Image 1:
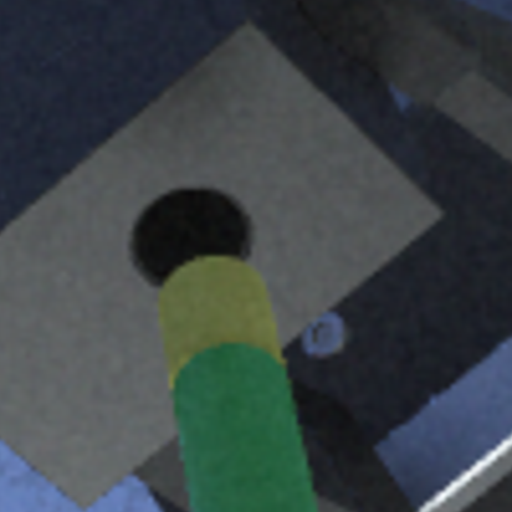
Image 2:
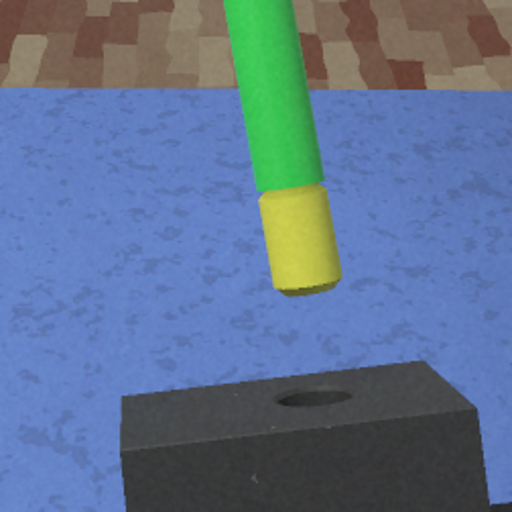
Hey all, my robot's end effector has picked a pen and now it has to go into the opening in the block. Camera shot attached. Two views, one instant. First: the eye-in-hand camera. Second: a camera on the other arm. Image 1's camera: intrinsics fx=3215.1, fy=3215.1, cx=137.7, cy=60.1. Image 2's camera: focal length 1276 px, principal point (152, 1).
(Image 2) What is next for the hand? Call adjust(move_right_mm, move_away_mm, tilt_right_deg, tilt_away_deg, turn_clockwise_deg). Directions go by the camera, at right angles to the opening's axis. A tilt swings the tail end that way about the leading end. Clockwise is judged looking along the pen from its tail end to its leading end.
adjust(-0.8, -1.8, 3, -1, 0)
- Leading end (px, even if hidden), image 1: (211, 295)
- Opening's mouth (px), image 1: (191, 240)
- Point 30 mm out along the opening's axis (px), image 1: (268, 485)
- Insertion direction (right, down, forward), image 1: [-0.14, -0.45, 0.88]
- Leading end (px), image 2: (309, 290)
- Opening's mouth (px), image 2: (314, 395)
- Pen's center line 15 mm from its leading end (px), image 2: (284, 150)
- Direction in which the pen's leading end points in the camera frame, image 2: [0.17, 0.98, -0.09]
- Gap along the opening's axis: 10 mm
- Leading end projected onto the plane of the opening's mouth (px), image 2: (321, 390)
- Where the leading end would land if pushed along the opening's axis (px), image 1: (186, 217)
